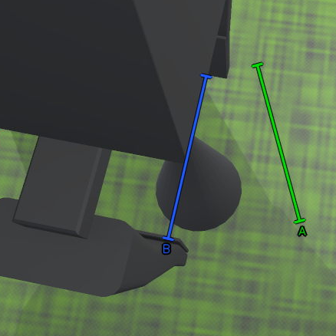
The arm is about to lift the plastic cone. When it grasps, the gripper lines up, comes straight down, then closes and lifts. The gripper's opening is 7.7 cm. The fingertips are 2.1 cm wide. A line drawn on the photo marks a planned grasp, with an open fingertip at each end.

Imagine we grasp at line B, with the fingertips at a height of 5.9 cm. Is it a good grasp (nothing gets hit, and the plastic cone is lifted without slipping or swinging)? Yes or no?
Yes
